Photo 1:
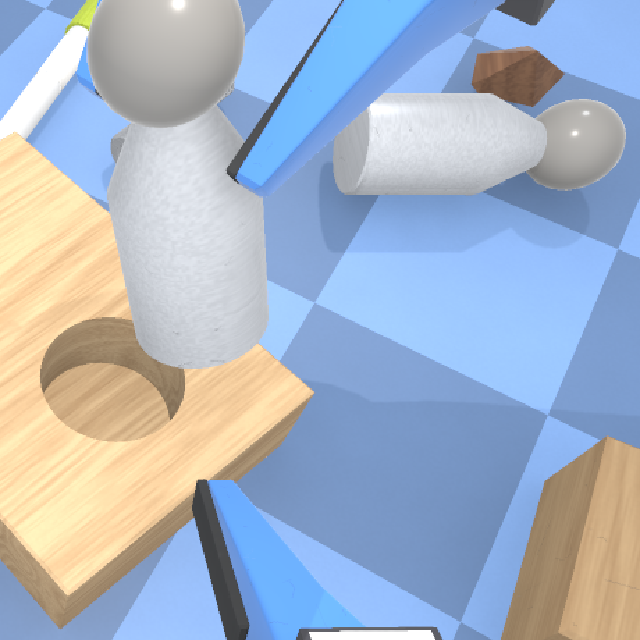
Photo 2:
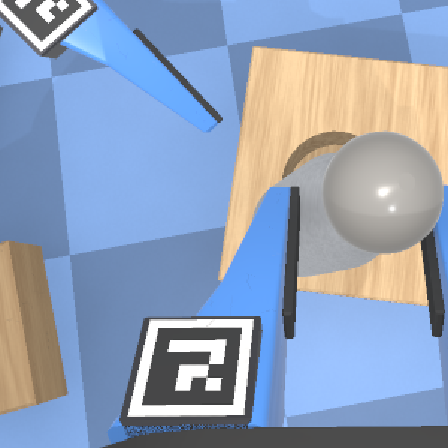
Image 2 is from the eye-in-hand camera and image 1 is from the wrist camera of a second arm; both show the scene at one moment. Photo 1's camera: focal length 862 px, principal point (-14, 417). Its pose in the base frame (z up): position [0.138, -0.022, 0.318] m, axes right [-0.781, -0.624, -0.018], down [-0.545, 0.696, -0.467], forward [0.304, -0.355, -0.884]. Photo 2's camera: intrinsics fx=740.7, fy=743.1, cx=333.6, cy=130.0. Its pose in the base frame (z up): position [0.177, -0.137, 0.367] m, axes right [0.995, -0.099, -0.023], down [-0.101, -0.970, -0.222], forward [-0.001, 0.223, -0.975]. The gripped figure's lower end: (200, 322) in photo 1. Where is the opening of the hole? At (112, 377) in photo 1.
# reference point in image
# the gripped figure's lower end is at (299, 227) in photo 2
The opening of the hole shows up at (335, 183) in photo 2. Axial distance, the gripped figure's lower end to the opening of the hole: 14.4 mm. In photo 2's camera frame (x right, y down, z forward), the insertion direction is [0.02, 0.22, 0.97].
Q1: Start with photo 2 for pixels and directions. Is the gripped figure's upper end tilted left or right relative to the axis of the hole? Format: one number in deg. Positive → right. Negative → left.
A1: 20
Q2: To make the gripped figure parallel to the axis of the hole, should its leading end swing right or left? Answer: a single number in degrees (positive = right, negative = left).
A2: 20
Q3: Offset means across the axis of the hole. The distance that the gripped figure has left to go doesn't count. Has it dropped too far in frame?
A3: Yes
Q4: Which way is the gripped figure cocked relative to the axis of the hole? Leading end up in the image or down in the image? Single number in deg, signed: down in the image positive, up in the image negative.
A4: 1
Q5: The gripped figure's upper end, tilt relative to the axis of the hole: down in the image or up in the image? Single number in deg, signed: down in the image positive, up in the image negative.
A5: -1
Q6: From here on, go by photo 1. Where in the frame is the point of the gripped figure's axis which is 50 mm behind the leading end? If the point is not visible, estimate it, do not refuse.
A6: (169, 80)
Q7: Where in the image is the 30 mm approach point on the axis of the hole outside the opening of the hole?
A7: (131, 288)
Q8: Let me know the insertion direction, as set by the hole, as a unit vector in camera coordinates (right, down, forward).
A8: [0.02, 0.47, 0.88]
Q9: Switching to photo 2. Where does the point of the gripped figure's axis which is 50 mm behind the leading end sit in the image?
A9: (371, 196)
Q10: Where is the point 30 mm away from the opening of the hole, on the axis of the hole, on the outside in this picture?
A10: (332, 164)
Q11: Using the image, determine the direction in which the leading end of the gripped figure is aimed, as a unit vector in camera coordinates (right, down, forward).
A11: [-0.31, 0.23, 0.92]
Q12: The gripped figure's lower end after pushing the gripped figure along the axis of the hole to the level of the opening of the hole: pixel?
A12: (303, 232)
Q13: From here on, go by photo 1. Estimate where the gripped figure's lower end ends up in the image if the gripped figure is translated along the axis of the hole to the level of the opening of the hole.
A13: (186, 362)
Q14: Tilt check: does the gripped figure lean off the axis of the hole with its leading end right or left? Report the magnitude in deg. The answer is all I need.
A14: right, 18°
